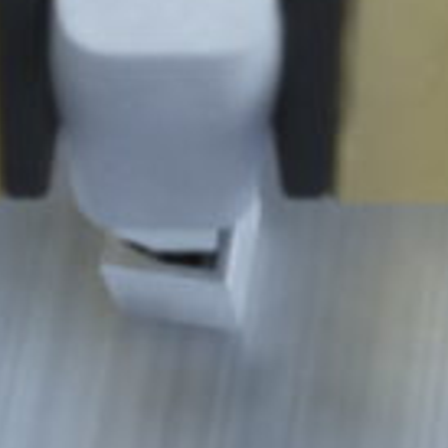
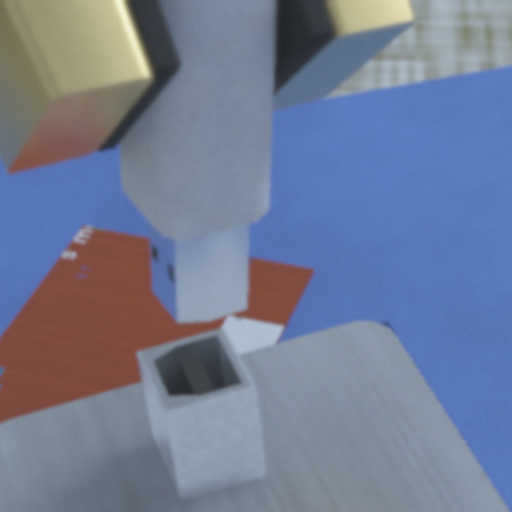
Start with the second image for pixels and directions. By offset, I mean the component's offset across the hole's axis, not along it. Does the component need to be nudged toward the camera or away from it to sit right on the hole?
Away from it

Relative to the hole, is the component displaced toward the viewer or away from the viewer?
Toward the viewer

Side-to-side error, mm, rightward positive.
1.3 mm

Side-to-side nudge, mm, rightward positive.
-1.3 mm

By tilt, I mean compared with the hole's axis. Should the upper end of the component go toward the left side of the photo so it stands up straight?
Yes

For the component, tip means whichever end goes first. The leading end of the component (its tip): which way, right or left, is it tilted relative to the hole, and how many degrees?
Left, 6°

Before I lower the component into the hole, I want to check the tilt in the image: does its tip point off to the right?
No

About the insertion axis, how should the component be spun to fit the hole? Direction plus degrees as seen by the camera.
CW 10°

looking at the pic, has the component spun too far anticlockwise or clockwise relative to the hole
anticlockwise

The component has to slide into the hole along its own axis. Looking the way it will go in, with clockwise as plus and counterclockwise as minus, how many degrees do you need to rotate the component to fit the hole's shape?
+10°
